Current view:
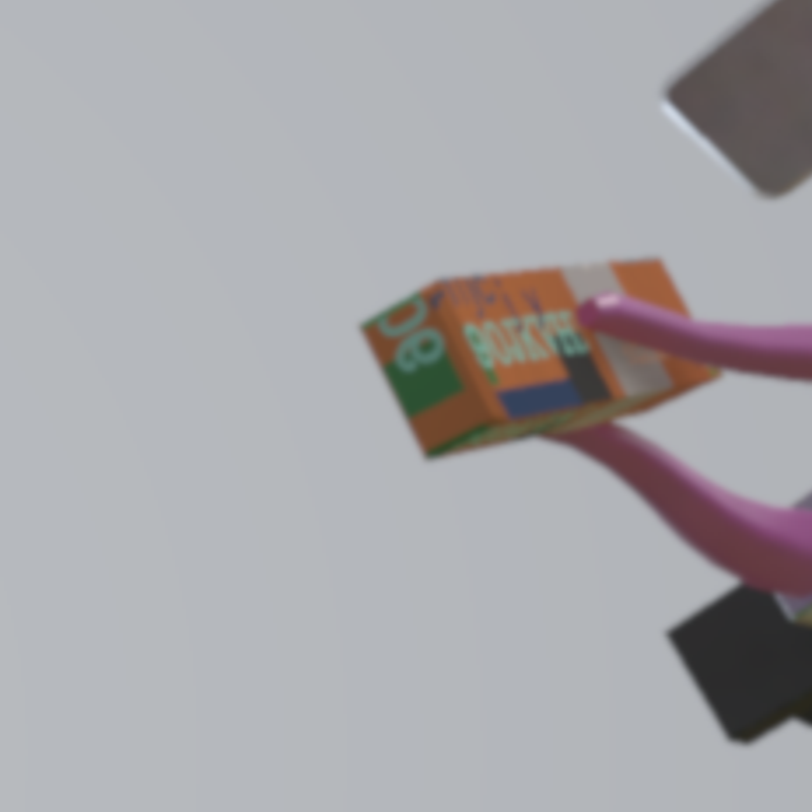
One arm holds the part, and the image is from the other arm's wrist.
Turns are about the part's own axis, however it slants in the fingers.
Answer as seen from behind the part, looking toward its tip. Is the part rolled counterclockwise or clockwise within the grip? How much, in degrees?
Counterclockwise, 14°
